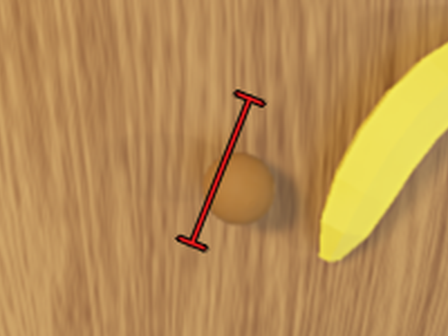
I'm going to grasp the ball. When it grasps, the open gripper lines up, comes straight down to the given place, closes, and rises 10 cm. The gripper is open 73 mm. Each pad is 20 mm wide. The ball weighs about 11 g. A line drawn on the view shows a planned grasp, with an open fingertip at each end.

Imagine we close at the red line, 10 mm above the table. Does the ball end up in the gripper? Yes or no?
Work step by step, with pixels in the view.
Open fingertips: (192, 243) and (249, 98)
Way in: clear.
The fingers overlap it by 23 mm from their tips.
Width at the pads: 32 mm
Once gripped, the pads press on it head-on.
Weight: about 11 g
Center of mass: (238, 188), 8 mm horizontally from the middle of where it's gripped
The pads can hold that.
Answer: Yes
